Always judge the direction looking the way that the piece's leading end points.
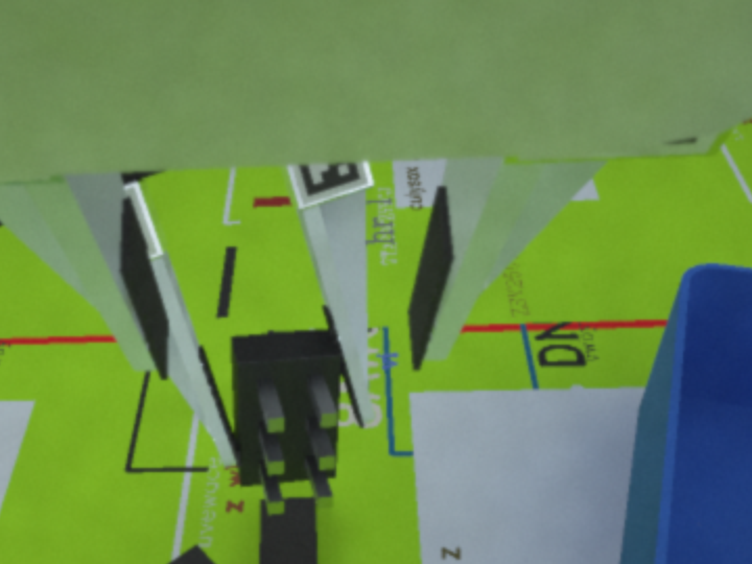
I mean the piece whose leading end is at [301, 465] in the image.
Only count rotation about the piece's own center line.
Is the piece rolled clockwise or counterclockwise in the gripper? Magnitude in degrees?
15 degrees counterclockwise
